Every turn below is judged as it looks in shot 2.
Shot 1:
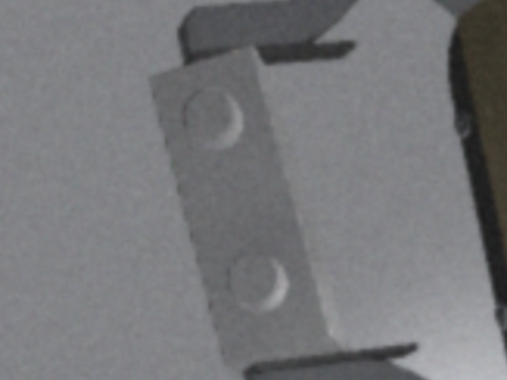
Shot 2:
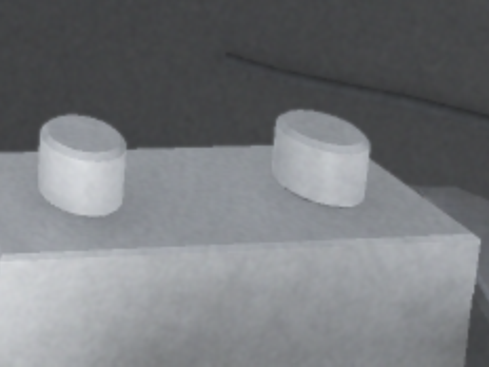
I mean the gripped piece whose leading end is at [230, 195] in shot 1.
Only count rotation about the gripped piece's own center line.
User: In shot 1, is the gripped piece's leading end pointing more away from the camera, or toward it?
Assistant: toward
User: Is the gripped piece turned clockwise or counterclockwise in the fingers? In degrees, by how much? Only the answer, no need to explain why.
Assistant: counterclockwise, 4 deg
